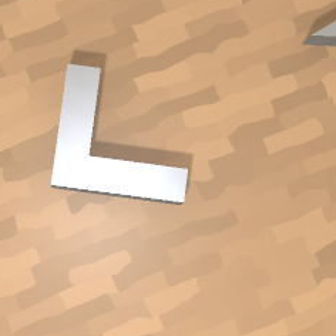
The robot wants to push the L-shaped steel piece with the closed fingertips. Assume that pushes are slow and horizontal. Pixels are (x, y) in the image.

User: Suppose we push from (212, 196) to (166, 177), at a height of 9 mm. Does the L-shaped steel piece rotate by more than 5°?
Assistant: No.
